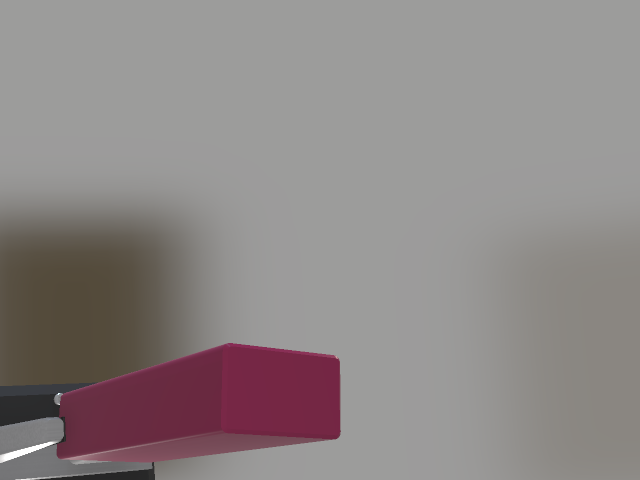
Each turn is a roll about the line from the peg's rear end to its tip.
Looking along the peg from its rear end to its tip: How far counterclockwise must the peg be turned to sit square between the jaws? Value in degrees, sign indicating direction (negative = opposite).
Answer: -6.3
